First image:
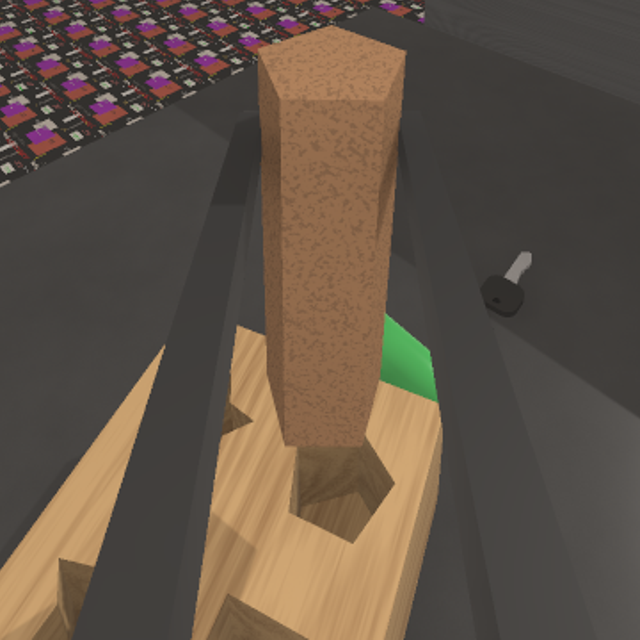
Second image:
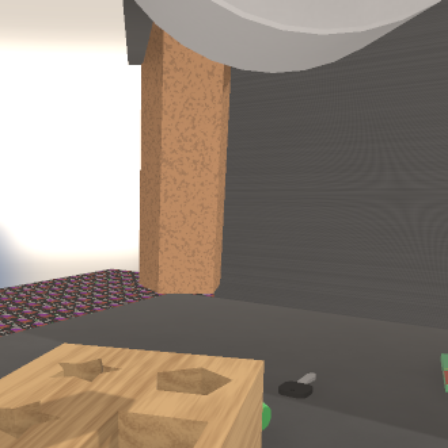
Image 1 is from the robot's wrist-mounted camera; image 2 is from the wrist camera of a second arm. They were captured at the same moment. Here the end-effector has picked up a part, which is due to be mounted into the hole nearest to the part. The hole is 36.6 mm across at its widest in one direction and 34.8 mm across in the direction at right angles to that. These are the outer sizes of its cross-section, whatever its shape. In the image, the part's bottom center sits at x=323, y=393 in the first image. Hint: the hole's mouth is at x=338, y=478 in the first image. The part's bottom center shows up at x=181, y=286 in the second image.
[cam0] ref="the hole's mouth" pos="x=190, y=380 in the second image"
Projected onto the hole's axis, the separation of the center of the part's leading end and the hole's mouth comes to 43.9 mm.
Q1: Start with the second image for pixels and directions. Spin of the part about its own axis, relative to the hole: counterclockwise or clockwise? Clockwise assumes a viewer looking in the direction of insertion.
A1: Counterclockwise
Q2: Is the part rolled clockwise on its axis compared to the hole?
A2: No
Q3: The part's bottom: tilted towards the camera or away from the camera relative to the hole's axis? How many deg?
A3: Away, 1°
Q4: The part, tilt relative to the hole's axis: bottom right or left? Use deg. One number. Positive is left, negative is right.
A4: 2
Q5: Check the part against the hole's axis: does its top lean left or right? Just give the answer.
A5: Right
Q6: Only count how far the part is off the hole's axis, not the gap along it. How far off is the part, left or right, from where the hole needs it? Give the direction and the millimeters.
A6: 4.1 mm left
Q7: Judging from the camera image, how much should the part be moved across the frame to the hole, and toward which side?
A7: 4.1 mm toward the right
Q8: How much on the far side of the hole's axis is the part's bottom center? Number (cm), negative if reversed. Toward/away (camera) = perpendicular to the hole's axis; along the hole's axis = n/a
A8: -0.12
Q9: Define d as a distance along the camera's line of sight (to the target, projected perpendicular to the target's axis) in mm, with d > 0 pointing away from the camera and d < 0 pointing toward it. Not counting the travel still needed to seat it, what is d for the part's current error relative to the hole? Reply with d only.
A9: -1.2
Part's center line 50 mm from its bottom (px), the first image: x=326, y=276
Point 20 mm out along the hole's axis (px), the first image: x=337, y=440
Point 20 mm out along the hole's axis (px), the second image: x=190, y=338
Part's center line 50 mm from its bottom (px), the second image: x=185, y=166
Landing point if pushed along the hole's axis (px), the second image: x=181, y=381
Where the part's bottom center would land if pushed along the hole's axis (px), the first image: x=326, y=480
